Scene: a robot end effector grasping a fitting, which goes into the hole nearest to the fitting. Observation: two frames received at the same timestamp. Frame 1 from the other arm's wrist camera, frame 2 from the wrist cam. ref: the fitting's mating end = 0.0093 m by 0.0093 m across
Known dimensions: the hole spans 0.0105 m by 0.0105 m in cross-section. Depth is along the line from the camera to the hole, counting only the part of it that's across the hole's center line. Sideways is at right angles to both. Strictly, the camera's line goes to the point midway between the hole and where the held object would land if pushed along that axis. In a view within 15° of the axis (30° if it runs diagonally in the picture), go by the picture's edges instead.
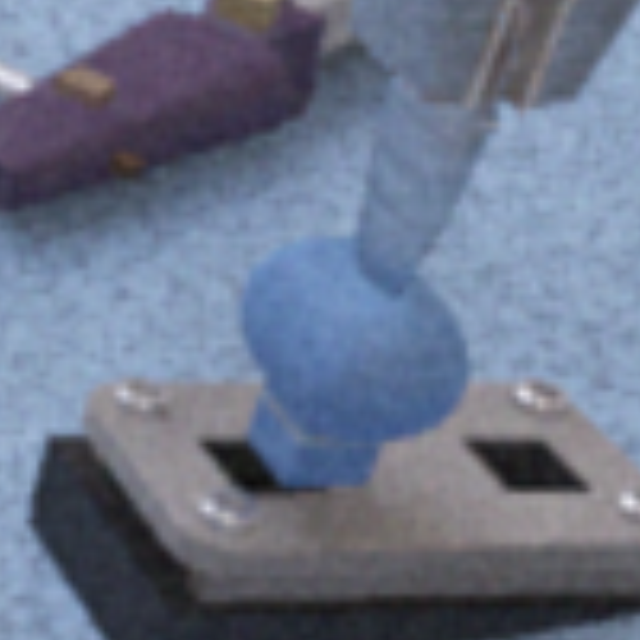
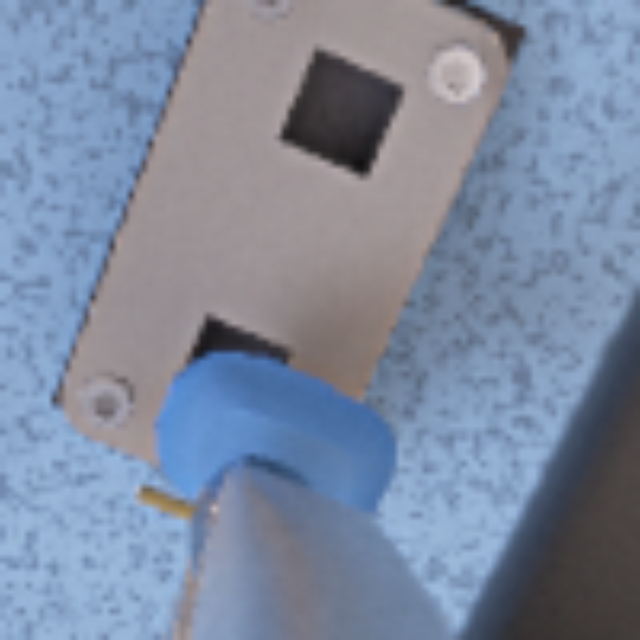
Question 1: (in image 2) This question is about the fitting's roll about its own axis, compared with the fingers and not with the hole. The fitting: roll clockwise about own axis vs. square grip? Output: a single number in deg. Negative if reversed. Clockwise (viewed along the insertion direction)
0
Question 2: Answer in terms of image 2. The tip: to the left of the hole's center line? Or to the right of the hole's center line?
right
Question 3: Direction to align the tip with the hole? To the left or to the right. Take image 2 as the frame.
left
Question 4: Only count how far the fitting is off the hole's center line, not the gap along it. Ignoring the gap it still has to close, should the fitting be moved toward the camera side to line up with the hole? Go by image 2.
Yes
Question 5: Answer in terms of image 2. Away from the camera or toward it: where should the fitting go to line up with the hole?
Toward it
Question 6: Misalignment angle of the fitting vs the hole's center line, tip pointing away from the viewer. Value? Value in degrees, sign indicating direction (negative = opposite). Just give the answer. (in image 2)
0
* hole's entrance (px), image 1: (262, 466)
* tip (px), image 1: (305, 462)
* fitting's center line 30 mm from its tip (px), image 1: (409, 186)
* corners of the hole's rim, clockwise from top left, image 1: (195, 438), (285, 438), (330, 494), (238, 494)
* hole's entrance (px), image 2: (232, 373)
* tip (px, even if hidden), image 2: (281, 405)
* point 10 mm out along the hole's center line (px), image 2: (226, 402)
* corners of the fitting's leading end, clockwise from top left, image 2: (260, 355), (332, 385), (302, 453), (231, 424)
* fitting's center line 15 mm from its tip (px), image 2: (276, 453)
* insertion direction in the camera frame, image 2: [0.01, -0.48, 0.88]
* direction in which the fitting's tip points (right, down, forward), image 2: [0.01, -0.48, 0.88]
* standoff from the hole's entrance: 0.45 cm
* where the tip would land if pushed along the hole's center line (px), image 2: (283, 392)
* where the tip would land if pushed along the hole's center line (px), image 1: (291, 499)
